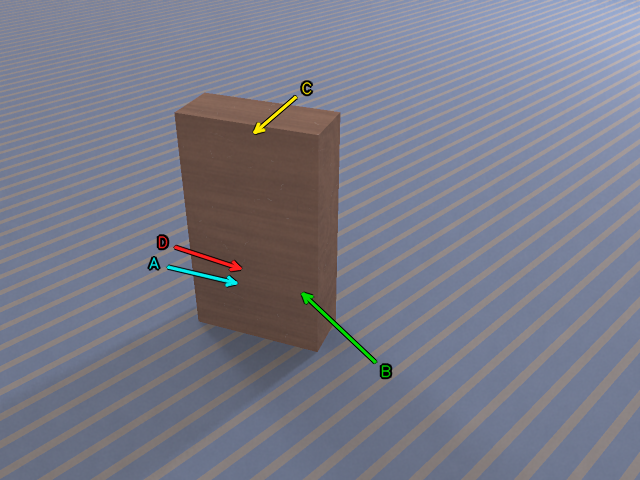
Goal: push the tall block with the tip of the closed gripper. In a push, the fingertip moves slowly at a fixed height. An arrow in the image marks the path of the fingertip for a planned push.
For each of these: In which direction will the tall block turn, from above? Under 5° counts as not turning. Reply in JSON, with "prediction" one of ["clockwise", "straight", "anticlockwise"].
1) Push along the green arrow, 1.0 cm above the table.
{"prediction": "anticlockwise"}
